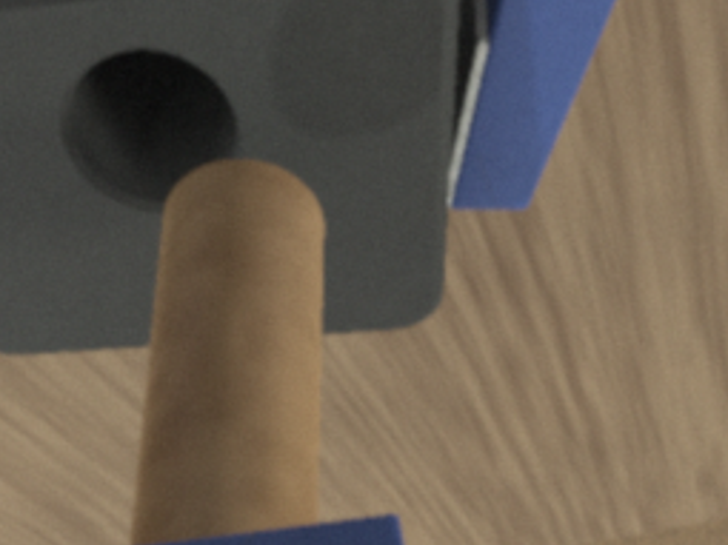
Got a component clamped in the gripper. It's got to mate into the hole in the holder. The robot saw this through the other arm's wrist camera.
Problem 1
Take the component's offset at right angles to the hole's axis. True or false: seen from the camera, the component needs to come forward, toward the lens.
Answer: True
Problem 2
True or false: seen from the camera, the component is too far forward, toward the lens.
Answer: False
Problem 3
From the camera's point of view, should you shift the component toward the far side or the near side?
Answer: The near side
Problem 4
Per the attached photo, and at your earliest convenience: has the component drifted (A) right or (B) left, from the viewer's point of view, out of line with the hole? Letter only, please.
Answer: A
